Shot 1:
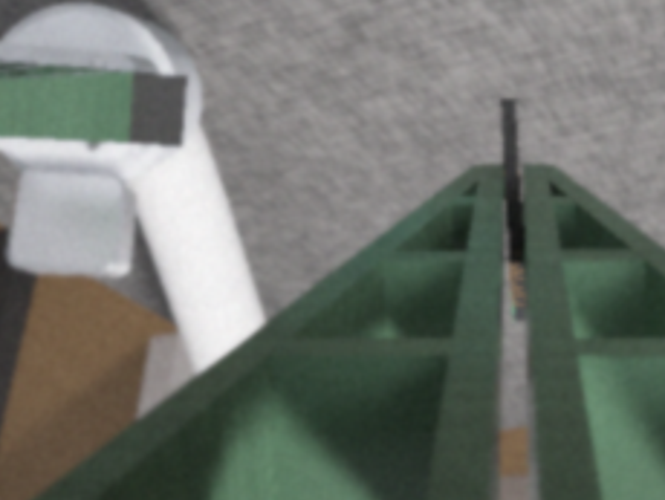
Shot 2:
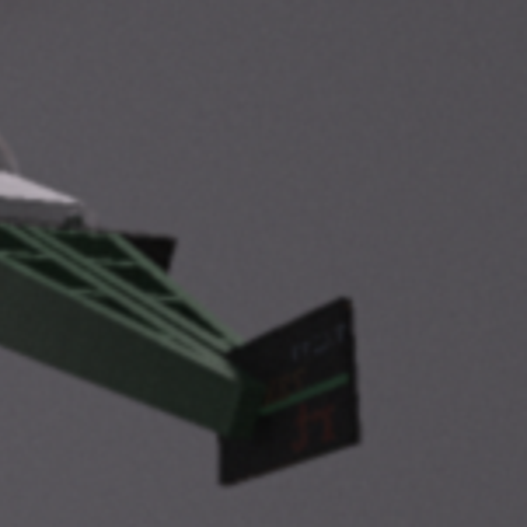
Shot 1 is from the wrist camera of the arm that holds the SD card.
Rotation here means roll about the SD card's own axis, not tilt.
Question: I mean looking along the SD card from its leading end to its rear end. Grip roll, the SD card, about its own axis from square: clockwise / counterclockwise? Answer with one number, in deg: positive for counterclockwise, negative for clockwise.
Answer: -3
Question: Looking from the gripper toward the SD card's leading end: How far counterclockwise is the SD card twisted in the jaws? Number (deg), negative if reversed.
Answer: 3
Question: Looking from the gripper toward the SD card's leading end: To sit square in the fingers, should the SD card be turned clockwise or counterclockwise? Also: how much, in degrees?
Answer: Clockwise, 3 degrees
